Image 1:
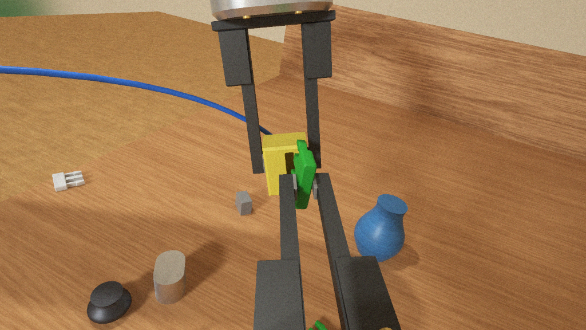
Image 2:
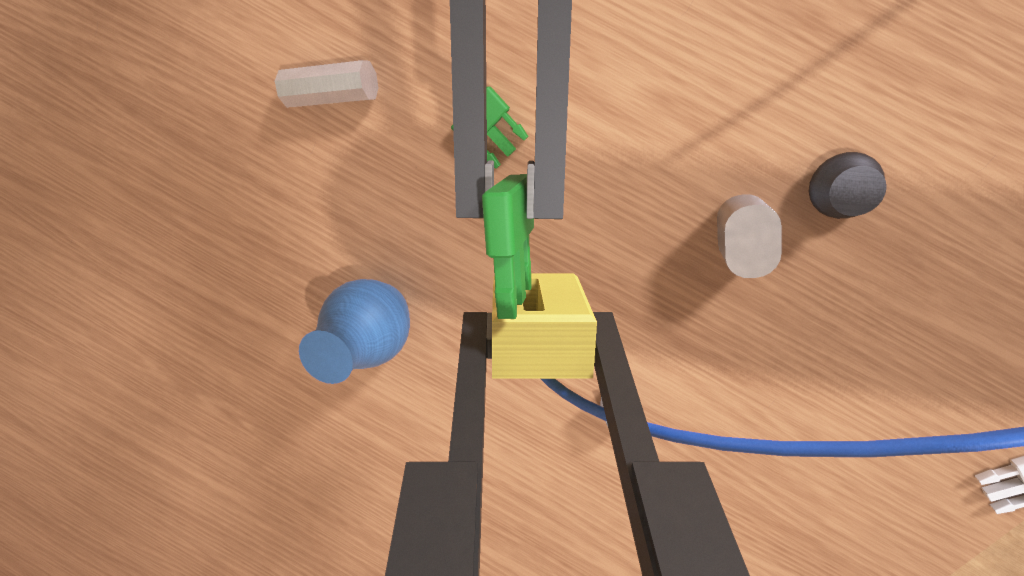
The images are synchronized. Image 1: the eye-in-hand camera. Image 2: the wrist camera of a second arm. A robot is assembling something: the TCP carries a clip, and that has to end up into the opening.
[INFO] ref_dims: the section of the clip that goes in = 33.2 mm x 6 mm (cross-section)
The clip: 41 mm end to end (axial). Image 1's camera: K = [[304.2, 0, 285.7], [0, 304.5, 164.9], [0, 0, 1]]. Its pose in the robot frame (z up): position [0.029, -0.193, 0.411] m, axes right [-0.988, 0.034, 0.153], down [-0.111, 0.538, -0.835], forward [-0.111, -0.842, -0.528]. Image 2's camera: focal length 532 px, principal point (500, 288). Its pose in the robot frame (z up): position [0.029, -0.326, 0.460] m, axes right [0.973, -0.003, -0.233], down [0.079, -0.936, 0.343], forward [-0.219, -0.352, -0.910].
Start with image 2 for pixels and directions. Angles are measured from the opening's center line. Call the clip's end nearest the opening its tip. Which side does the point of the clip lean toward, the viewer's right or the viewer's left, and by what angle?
The viewer's right, 4°
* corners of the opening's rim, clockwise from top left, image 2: (520, 278), (538, 278), (545, 311), (523, 311)
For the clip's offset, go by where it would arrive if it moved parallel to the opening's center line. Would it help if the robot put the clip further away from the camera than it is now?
Yes
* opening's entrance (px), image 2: (531, 293)
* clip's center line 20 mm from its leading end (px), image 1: (301, 171)
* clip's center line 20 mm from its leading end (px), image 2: (512, 245)
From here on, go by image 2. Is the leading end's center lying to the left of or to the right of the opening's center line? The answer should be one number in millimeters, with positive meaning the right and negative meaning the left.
-5.6
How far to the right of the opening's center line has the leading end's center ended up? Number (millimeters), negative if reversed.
-5.6
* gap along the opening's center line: 2.1 mm
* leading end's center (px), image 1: (297, 156)
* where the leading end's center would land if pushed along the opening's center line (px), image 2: (515, 307)
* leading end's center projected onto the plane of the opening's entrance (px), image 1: (297, 155)
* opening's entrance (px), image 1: (290, 170)
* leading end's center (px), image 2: (515, 301)
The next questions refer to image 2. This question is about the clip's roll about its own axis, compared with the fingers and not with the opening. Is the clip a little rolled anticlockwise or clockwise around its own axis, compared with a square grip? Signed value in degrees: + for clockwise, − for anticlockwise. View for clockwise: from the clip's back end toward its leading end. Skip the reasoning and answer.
10
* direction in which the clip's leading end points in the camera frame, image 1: [-0.09, -0.54, 0.83]
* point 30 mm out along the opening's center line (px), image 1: (292, 194)
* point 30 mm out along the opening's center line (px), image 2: (533, 212)
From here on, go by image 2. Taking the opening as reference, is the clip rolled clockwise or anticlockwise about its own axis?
clockwise
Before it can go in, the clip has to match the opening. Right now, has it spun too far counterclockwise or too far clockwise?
clockwise
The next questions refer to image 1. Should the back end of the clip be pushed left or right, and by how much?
Left, 4°
